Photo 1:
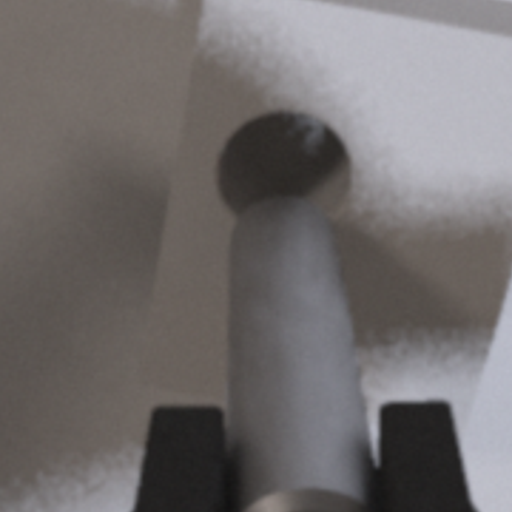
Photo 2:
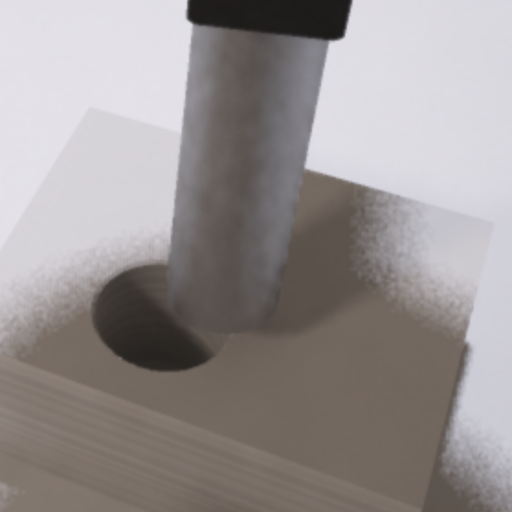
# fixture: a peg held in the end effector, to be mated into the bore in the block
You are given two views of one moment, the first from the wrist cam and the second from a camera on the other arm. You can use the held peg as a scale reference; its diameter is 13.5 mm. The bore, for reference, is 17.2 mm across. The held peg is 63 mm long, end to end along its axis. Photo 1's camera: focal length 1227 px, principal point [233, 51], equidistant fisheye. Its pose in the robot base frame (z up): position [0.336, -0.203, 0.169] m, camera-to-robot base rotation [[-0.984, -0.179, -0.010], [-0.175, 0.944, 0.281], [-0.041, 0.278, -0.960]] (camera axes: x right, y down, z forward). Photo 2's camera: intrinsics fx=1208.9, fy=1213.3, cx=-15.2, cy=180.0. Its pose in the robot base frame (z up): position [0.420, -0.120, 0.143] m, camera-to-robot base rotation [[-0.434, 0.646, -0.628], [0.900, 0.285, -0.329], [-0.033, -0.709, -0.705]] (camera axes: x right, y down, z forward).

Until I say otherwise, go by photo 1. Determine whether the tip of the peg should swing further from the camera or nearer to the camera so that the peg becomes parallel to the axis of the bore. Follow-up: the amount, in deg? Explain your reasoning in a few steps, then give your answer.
Tip at [283, 241]
50 mm back along its center line: [300, 470]
If it were straight, that would be at [280, 474]
The difference has a component of 4.0 px nearer to the camera
At about 8.9 px/mm, that's 4.0 / 8.9 = 0.4 mm
Its rear end leans asin(0.4 / 50) = 0° that way
Final answer: 0 degrees
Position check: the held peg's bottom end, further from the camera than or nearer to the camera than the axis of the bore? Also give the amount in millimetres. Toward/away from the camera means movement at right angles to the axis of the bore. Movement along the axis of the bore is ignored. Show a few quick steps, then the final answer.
Photo 1: tip at [283, 241], bore at [285, 176]
Photo 2: tip at [220, 298], bore at [162, 313]
Let g be the gap along the axis, d the offset away from photo 1's camera, and s the offset to the right in photo 1
s ≈ -0.2 mm
In photo 1 it looks 8.2 mm out along the axis: 0.37 g + 0.93 d = 8.2
In photo 2 it looks 2.8 mm out along the axis: 0.63 g - 0.06 d + 0.77 s = 2.8
Solving: g = 5.3 mm, d = 6.7 mm
Final answer: 6.7 mm further
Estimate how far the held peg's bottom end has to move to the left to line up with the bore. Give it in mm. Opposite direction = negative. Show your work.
Tip at [283, 241], bore at [285, 176]
Gap along the axis ≈ 5.2 mm
Pushed straight in, it lands at [283, 224]
Its miss has a component of 1.4 px to the left
Scale that way ≈ 7.75 px/mm
Offset = 1.4 / 7.75 = 0.2 mm
Final answer: -0.2
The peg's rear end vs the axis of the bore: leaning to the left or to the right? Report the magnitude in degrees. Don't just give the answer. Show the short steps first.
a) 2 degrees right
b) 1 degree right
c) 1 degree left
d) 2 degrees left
Tip at [283, 241]
50 mm back along its center line: [300, 470]
If it were straight, that would be at [280, 474]
The difference has a component of 19.4 px to the right
At about 11.19 px/mm, that's 19.4 / 11.19 = 1.7 mm
Its rear end leans asin(1.7 / 50) = 2° that way, so its tip points to the left
Final answer: a
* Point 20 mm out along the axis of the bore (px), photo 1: [284, 242]
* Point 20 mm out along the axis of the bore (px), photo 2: [174, 203]
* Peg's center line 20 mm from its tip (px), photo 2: [238, 176]
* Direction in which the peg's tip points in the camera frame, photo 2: [0.03, 0.73, 0.68]
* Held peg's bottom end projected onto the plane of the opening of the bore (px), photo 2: [216, 324]
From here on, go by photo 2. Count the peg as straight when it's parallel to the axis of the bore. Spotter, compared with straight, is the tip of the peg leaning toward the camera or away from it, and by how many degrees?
Toward the camera, 2°
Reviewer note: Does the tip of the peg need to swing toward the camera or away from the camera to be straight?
The tip needs to swing 2° away from the camera.
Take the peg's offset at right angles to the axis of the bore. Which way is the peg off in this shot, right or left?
It's off to the right.
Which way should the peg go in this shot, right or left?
It should go left.
